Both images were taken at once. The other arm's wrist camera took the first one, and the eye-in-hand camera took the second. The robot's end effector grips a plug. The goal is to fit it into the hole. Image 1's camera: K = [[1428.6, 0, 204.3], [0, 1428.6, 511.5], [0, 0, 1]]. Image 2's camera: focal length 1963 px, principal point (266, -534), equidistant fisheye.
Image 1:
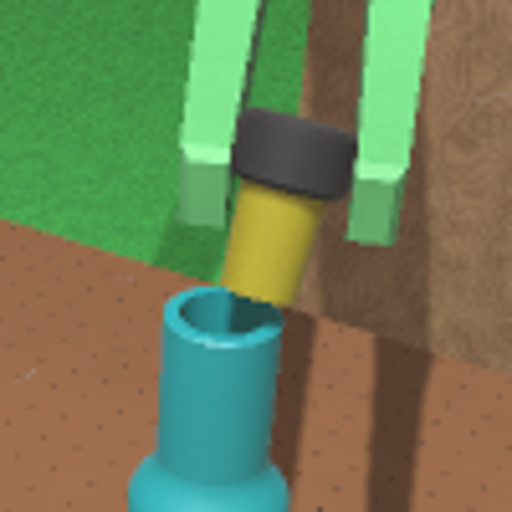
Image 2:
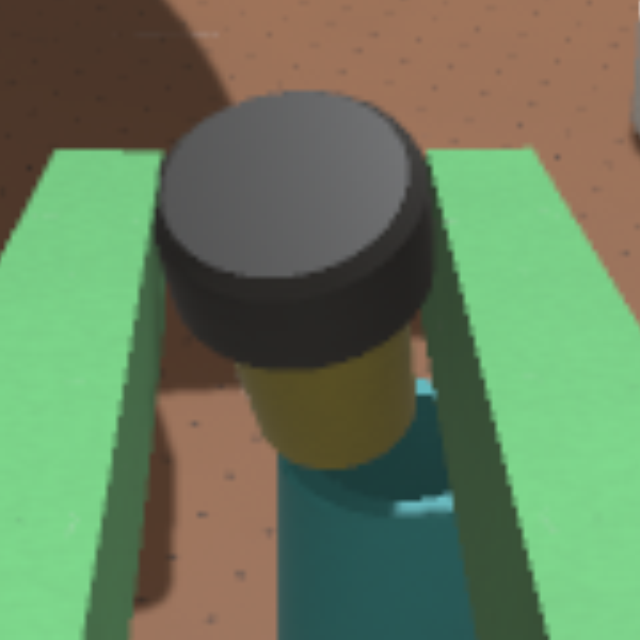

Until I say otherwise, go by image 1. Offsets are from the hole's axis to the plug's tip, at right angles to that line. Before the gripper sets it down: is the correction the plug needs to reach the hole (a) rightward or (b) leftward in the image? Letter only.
b

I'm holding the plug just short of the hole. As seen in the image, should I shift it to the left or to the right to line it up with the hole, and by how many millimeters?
To the left, 4.5 mm

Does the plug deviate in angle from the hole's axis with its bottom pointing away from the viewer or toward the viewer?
Toward

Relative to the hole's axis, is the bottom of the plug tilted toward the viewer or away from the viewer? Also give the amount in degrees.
18° toward
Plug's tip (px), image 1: (258, 293)
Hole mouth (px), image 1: (223, 313)
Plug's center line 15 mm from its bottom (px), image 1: (286, 185)
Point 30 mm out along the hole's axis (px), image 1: (239, 106)
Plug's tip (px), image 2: (336, 403)
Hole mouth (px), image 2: (402, 444)
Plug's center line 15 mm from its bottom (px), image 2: (304, 270)
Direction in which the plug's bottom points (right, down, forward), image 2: [0.15, 0.87, 0.47]
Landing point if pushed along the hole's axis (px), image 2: (335, 446)
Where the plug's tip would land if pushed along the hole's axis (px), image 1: (255, 317)
